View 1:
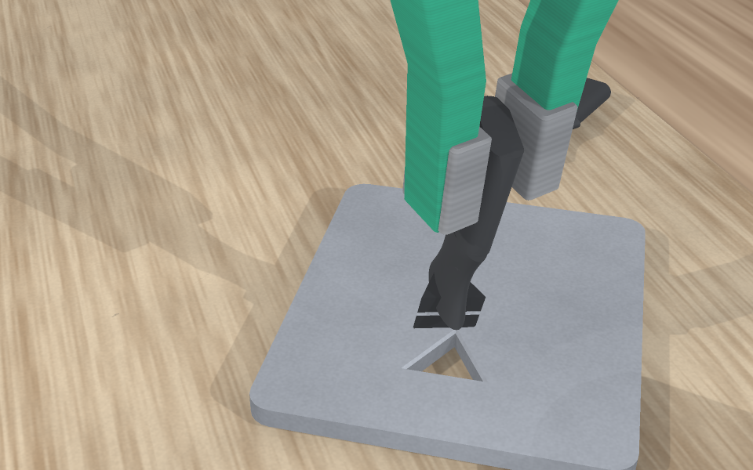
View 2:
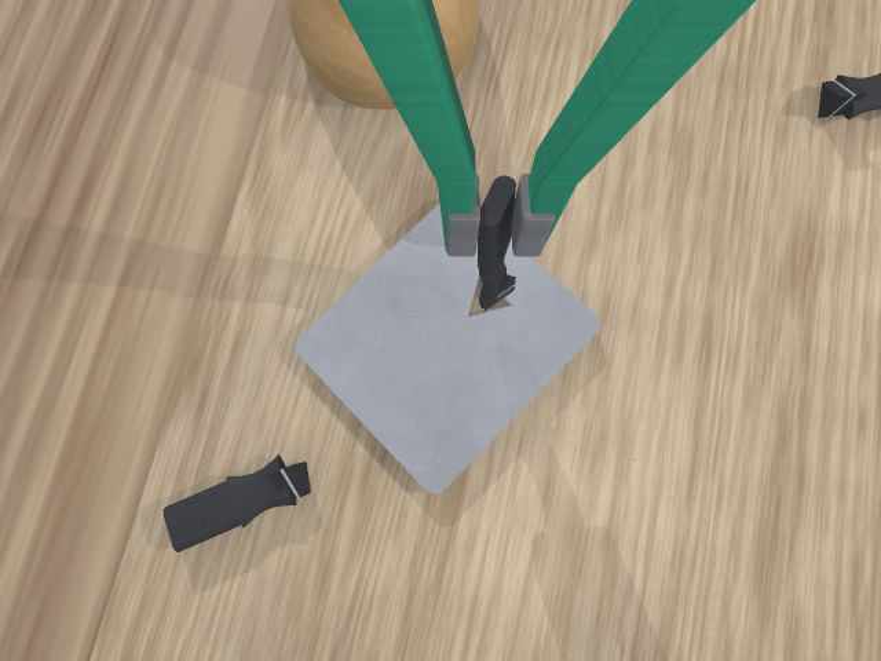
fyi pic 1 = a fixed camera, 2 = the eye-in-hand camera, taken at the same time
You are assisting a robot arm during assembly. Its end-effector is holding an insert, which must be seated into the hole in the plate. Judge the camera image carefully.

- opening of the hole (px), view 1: x=448, y=358
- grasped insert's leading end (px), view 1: x=440, y=314
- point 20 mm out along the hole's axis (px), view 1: x=453, y=279
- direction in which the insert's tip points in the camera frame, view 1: [-0.16, 0.69, 0.70]
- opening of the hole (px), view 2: x=486, y=298
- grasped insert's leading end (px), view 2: x=492, y=294
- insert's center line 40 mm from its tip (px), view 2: x=496, y=220
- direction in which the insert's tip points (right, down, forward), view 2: [0.07, 0.41, 0.91]
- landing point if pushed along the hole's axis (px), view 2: x=490, y=302
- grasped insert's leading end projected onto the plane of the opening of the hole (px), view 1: x=437, y=357

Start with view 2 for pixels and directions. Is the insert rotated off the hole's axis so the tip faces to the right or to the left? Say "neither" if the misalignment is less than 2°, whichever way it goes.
neither

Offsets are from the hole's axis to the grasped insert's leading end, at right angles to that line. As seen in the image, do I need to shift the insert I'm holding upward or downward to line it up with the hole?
upward

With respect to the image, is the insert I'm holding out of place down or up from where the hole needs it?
down

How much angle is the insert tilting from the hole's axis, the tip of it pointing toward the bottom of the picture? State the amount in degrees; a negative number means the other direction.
14

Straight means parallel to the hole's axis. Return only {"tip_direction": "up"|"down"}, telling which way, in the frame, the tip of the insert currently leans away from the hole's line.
{"tip_direction": "down"}

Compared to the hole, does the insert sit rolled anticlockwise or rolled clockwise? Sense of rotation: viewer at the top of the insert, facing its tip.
anticlockwise

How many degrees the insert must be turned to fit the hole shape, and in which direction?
23° clockwise
